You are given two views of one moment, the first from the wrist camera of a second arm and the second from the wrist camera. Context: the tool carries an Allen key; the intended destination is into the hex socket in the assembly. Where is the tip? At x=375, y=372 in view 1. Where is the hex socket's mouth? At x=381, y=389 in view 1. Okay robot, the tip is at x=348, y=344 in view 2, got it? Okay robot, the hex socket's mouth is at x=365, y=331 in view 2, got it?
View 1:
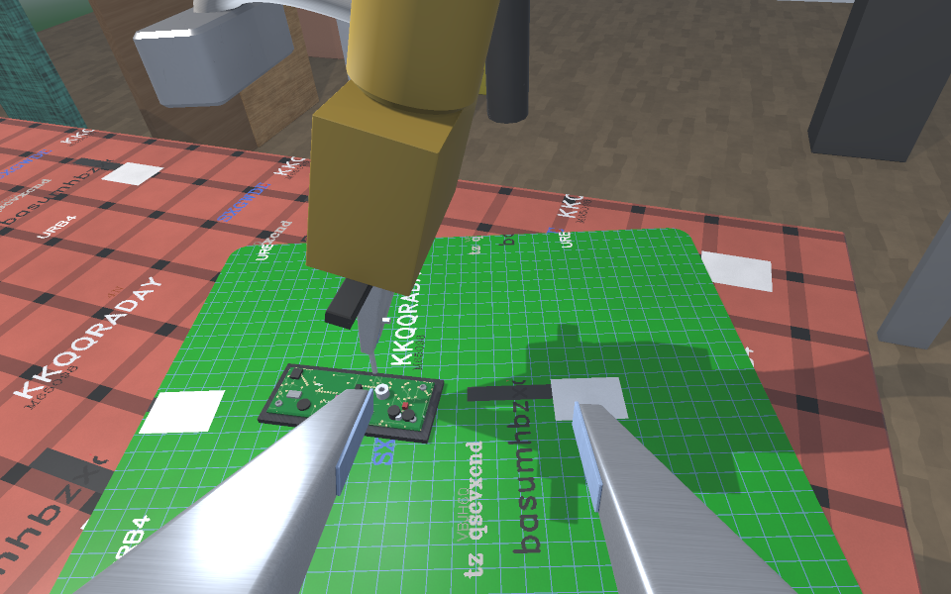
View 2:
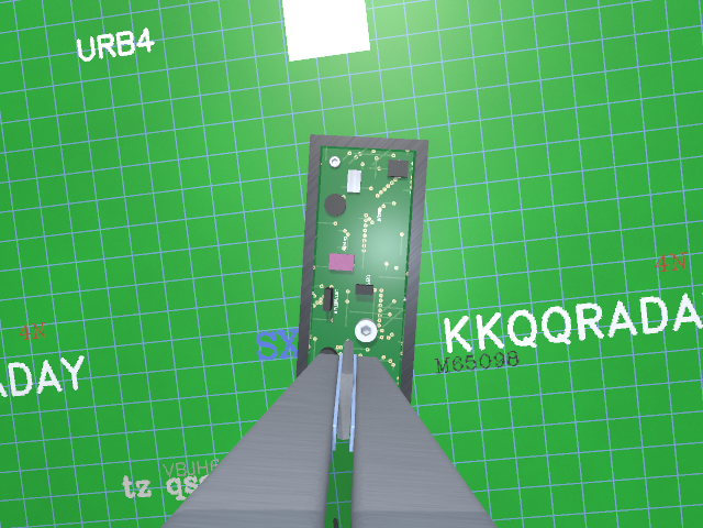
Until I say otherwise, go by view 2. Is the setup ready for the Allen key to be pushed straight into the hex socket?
No. Tilt the Allen key's tail end 3° left, pivoting on its tip. Shift the Allen key 4 mm right and 1 mm up in the image. Then guide it straight in.
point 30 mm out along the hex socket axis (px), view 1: x=372, y=352
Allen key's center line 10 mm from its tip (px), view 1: x=372, y=358
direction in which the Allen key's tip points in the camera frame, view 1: [0.03, 0.78, 0.62]
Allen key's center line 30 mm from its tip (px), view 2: x=347, y=370
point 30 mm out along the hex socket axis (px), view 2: x=361, y=349
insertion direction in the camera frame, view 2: [0.07, -0.04, 1.00]
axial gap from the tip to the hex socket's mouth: 20 mm
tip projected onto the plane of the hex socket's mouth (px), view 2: x=353, y=333
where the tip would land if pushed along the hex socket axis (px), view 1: x=381, y=395
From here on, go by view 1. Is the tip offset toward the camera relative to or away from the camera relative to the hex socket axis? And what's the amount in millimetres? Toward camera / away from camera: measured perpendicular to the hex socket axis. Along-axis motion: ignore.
toward, 4 mm
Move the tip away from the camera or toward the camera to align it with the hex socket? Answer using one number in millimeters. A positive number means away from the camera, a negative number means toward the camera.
4
